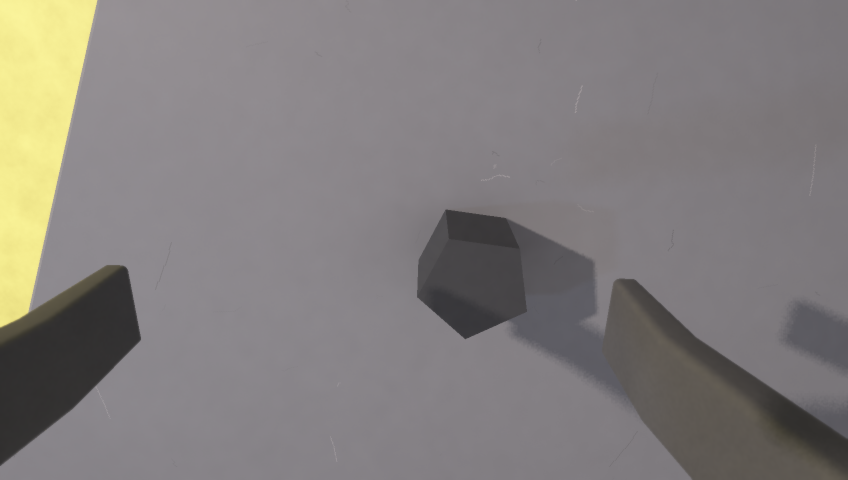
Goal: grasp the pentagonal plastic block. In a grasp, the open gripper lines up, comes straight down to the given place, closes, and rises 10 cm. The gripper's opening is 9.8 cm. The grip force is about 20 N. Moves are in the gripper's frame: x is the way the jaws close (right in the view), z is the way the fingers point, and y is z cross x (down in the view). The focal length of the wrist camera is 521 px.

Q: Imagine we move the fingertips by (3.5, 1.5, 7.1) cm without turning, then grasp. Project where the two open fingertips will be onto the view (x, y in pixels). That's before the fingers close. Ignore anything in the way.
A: (352, 249) and (635, 256)

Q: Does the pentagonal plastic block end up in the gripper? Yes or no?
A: Yes

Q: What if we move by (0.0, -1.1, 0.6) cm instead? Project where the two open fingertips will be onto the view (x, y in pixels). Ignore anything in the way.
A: (141, 243) and (605, 256)

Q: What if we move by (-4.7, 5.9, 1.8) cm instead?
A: (34, 459) and (385, 467)

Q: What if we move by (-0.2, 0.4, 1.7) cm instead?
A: (166, 287) and (574, 298)

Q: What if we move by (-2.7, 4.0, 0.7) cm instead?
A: (66, 434) and (462, 444)
